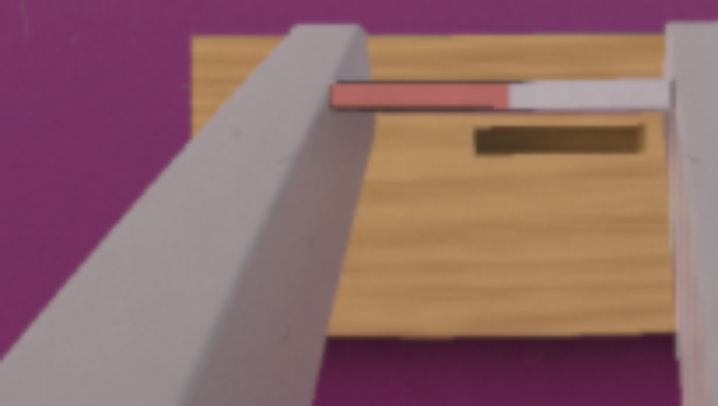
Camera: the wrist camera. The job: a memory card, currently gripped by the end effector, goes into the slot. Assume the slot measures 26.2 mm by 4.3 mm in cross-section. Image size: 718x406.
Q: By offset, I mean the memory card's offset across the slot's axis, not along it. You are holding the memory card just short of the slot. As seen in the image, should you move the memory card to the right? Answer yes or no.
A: Yes
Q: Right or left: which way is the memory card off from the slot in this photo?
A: It's off to the left.
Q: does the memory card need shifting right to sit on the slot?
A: yes
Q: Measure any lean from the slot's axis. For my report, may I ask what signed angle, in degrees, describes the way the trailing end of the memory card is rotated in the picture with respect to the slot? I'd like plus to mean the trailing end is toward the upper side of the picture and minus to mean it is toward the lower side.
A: -2°
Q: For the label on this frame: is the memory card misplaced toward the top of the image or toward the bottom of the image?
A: Top
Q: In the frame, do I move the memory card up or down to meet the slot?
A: down
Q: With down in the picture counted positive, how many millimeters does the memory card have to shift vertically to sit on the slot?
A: 2.0 mm
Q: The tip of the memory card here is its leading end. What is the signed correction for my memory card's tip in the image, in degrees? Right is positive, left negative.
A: -4°
